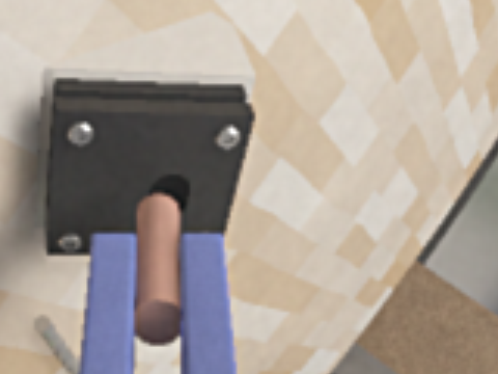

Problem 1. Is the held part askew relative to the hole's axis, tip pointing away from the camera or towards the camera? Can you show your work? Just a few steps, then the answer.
Tip at (157, 218)
30 mm back along its center line: (157, 320)
If it were straight, that would be at (180, 326)
The difference has a component of 8.8 px towards the camera
At about 3.15 px/mm, that's 8.8 / 3.15 = 2.8 mm
Its tail end leans asin(2.8 / 30) = 5° that way, so its tip points away from the camera
So: Away

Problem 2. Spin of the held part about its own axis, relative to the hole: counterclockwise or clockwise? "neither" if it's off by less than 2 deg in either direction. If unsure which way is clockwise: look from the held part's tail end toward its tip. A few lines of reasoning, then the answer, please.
Across its tip, its midline runs from (137, 218) to (178, 218)
Matched to the hole, that would run from (137, 216) to (177, 220)
So it's rolled about 7° counterclockwise
So: Counterclockwise

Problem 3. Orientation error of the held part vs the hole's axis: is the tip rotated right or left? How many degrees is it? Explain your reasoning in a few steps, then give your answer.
Tip at (157, 218)
30 mm back along its center line: (157, 320)
If it were straight, that would be at (180, 326)
The difference has a component of 20.4 px left
At about 5.3 px/mm, that's 20.4 / 5.3 = 3.8 mm
Its tail end leans asin(3.8 / 30) = 7° that way, so its tip points right
So: 7 deg right
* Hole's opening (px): (169, 197)
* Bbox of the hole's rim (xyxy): [147, 174, 190, 218]
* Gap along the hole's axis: 9.3 mm
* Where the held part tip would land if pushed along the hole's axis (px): (152, 190)
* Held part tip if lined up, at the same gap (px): (175, 225)
